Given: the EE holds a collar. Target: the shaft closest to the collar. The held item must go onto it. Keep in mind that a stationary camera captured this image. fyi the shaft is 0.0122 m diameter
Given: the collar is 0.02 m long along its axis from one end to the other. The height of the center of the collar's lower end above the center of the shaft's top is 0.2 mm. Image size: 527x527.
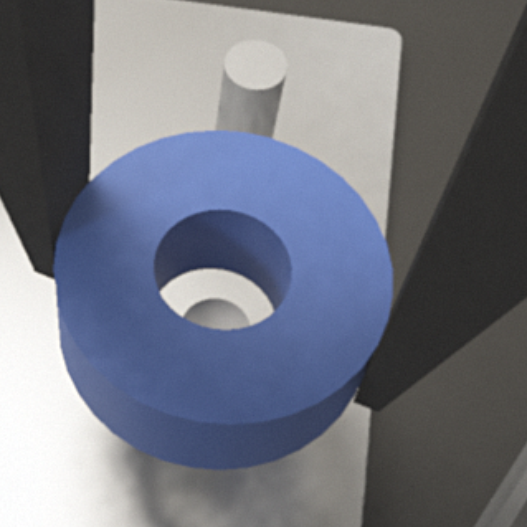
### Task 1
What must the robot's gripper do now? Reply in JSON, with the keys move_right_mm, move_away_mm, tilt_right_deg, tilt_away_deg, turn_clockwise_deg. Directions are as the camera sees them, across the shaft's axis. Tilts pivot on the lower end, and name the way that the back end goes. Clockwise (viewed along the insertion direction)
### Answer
{"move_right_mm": 0.6, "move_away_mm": -0.8, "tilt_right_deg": 0, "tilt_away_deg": 0, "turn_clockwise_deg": 0}
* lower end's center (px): (212, 324)
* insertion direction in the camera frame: [0.01, 0.46, 0.89]
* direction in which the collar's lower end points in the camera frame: [0.01, 0.46, 0.89]
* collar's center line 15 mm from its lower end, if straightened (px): (220, 281)
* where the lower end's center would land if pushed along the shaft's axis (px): (212, 324)
